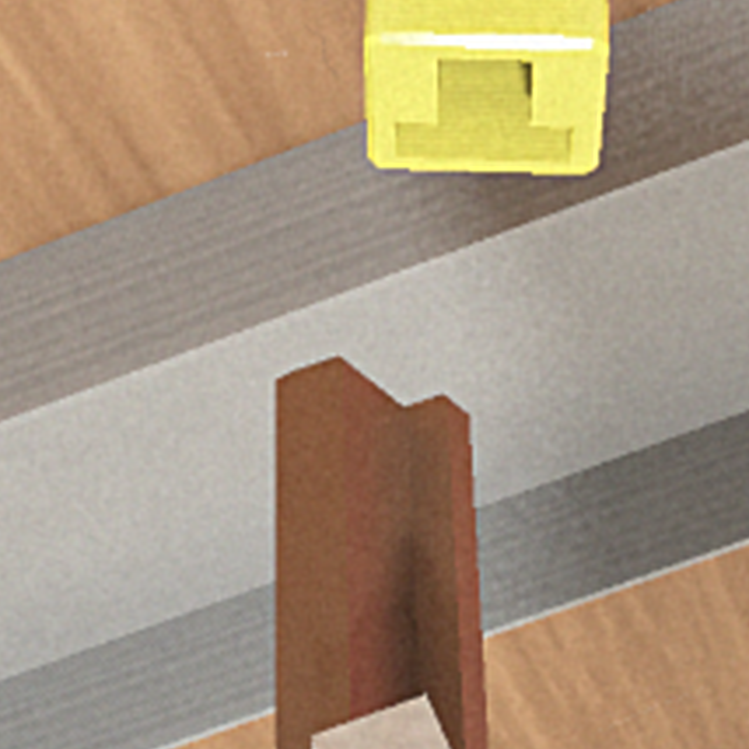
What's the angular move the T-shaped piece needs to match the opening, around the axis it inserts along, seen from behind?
30.0 degrees clockwise
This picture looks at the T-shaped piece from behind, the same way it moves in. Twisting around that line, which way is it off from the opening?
Counterclockwise.
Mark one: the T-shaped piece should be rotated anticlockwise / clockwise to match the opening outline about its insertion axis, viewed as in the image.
clockwise
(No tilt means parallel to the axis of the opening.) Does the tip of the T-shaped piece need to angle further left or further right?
Further right
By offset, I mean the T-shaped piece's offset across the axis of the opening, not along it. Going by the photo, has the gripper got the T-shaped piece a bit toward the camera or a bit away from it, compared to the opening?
A bit away from the camera, 1.0 mm.
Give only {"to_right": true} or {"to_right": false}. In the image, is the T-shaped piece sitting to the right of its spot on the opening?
{"to_right": false}
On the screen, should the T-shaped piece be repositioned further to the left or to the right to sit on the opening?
It should be repositioned further to the right.
